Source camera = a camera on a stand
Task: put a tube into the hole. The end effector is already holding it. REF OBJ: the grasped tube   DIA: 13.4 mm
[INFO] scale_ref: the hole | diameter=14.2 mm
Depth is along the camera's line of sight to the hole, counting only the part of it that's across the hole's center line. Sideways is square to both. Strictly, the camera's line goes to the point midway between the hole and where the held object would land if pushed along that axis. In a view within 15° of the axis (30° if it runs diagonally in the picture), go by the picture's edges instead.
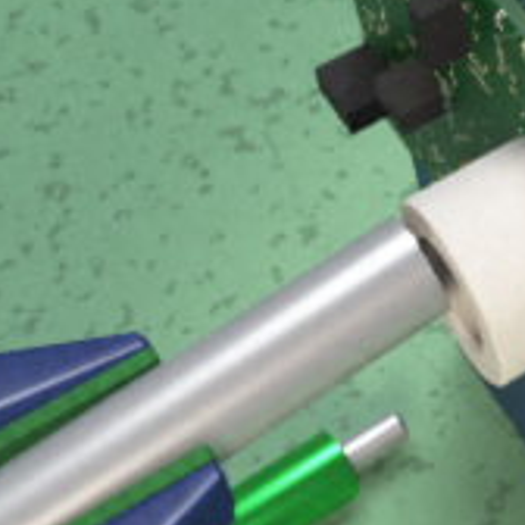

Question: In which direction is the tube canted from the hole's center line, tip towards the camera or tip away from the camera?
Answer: towards

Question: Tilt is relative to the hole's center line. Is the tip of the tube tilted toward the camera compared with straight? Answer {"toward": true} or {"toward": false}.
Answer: {"toward": true}

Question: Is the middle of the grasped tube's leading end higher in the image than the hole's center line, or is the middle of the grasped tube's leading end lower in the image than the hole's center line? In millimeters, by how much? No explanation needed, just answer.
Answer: higher, 4.9 mm

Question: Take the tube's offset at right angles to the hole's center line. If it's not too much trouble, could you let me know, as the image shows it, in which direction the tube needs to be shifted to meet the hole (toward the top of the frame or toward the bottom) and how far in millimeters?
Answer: Toward the bottom of the frame, 4.9 mm

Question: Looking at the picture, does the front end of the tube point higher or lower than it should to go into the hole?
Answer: higher

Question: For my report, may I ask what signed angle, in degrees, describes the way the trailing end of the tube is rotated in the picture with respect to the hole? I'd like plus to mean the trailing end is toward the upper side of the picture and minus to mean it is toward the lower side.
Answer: -4°
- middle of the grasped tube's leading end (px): (421, 262)
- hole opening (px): (450, 294)
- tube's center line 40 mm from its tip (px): (114, 464)
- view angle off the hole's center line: 80°

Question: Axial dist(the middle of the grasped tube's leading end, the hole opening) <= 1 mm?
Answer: yes
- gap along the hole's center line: 0.8 mm
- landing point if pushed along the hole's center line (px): (427, 258)
